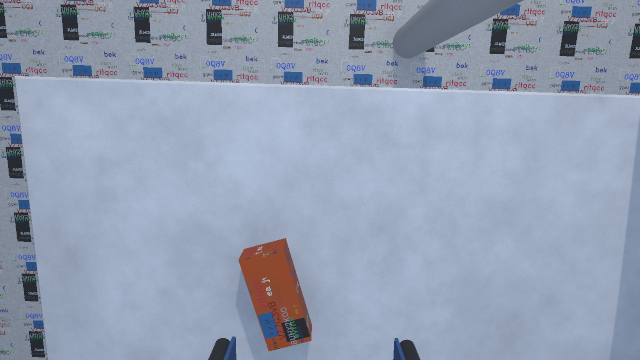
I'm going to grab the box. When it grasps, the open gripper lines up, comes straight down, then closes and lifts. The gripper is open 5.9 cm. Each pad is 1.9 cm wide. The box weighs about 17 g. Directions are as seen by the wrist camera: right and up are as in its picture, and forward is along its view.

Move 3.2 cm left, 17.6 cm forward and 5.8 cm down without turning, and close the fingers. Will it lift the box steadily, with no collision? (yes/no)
yes
